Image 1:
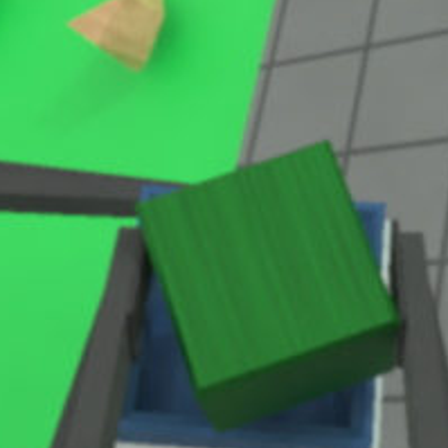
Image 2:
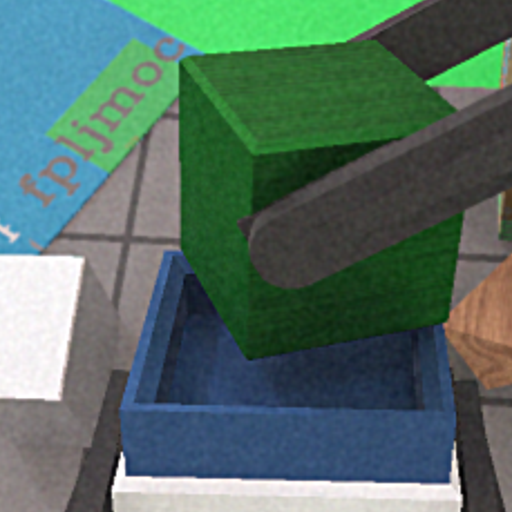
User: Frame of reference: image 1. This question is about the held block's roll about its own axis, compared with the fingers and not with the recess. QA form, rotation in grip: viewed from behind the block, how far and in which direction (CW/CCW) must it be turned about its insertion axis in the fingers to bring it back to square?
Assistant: 20° CW
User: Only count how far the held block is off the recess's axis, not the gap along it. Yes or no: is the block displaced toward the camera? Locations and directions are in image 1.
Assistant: Yes
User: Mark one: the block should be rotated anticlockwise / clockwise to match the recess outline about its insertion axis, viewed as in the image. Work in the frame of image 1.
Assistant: clockwise
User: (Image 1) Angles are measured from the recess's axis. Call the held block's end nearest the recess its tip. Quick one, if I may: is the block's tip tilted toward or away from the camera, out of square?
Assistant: Away
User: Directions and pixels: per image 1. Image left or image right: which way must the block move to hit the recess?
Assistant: Image left
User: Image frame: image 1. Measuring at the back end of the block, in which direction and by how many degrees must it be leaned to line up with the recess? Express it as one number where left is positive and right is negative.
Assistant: -3°
